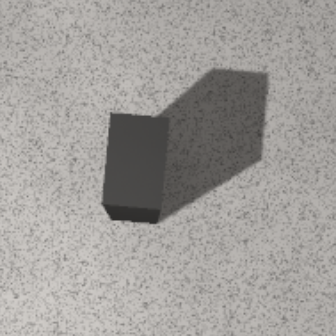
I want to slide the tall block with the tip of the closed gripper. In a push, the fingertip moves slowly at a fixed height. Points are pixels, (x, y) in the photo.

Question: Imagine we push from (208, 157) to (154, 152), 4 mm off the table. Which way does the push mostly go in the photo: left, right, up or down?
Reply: left

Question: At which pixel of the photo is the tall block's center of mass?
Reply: (136, 175)

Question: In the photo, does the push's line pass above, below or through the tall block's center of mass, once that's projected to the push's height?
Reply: Above it

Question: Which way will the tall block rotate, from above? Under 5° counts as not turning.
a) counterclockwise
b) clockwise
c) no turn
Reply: a
